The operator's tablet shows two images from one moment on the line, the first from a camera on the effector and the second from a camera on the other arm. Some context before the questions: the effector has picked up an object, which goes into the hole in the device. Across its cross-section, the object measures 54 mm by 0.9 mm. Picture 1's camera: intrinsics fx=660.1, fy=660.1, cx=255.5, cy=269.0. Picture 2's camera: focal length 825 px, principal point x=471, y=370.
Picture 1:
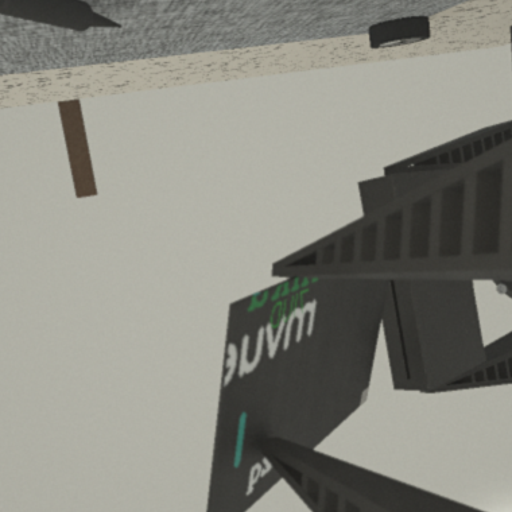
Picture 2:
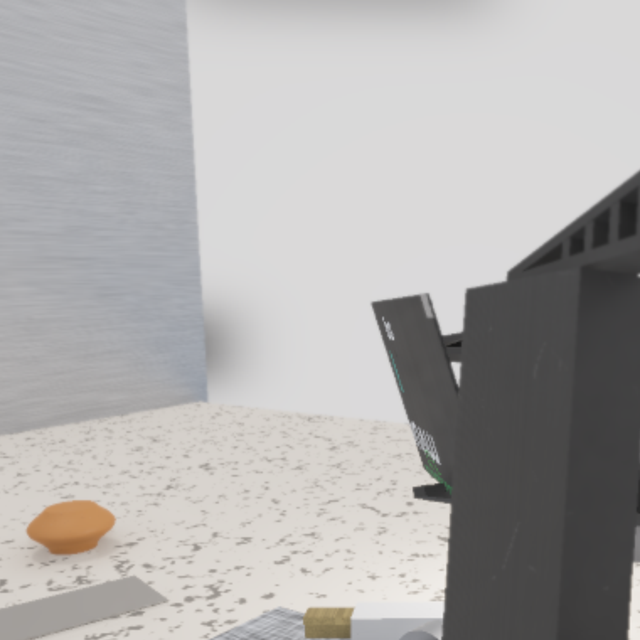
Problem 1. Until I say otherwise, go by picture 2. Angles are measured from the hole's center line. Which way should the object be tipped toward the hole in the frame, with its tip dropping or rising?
rising

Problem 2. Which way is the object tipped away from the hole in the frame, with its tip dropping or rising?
dropping

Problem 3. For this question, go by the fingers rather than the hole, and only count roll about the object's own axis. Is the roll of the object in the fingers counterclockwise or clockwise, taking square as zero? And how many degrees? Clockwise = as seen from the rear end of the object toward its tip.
clockwise, 13°

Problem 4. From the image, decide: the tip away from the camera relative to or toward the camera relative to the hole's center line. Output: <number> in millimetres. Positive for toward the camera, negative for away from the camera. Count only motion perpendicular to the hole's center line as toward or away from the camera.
-0.8

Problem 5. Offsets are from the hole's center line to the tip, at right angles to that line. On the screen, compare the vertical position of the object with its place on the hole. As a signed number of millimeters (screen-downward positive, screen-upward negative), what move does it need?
+6.0 mm

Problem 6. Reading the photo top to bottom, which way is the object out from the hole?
Toward the top

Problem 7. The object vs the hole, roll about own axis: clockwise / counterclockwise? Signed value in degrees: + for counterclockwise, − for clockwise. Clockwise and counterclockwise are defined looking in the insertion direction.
-23

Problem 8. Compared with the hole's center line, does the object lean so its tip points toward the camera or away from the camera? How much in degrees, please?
toward, 12°

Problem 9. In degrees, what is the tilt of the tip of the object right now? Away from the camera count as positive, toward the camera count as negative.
-12°

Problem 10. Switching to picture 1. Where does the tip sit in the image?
x=380, y=320

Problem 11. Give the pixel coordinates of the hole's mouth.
x=393, y=294

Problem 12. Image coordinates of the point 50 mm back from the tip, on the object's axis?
x=302, y=373

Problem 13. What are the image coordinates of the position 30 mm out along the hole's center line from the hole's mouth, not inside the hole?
x=334, y=313

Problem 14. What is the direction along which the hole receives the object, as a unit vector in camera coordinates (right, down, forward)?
[0.70, -0.15, 0.70]

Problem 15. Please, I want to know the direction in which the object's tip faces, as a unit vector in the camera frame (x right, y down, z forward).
[0.53, -0.19, 0.83]

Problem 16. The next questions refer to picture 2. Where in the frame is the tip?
x=466, y=419

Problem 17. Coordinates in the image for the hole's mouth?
x=483, y=453

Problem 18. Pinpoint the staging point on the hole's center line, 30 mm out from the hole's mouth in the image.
x=422, y=440

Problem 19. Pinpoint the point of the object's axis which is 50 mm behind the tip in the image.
x=420, y=397

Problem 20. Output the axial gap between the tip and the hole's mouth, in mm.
11.3 mm

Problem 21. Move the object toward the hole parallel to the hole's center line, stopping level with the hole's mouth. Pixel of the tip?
x=492, y=422

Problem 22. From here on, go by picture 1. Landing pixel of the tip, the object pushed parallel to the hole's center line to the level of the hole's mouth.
x=400, y=312

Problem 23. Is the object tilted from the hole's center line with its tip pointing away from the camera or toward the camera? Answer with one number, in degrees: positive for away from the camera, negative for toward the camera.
11

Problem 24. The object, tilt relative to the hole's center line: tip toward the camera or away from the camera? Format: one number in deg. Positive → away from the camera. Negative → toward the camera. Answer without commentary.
11
